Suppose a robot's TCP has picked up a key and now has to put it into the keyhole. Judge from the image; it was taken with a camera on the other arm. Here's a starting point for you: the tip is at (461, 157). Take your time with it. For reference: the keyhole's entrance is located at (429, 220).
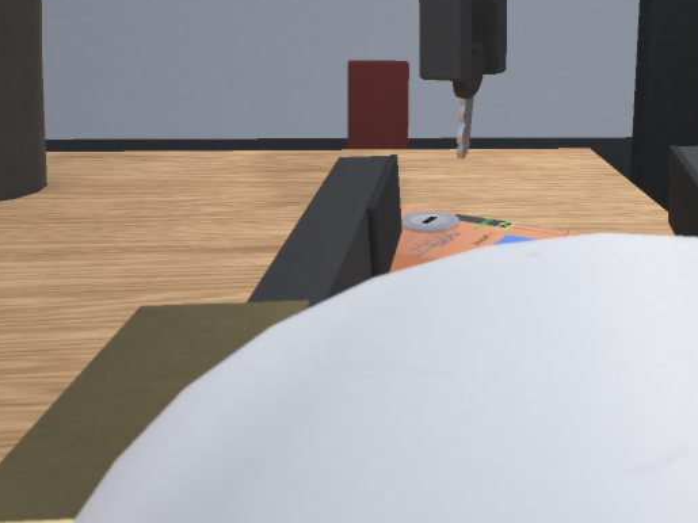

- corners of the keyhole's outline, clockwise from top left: (420, 222), (431, 216), (438, 217), (427, 223)
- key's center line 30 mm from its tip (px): (468, 84)
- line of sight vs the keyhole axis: 72 degrees
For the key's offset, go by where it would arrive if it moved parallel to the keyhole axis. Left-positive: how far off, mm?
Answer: -11.8 mm
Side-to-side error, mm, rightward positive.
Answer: 11.8 mm
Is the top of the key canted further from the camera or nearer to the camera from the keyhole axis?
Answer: nearer
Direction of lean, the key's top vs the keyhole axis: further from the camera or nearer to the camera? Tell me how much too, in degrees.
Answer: nearer, 7 degrees
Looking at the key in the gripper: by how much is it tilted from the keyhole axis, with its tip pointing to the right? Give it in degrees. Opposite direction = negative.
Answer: -4
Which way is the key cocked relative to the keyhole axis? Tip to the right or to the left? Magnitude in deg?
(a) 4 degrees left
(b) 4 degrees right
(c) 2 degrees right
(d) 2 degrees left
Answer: a
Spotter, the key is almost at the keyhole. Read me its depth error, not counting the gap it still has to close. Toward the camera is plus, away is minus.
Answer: -14.6 mm
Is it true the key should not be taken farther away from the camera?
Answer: Yes
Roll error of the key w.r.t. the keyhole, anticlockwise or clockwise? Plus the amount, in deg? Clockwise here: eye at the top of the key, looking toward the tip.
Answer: Can't tell exactly from this view: probably between 25 degrees clockwise and 6 degrees anticlockwise. I'd look again from closer, or from another side.
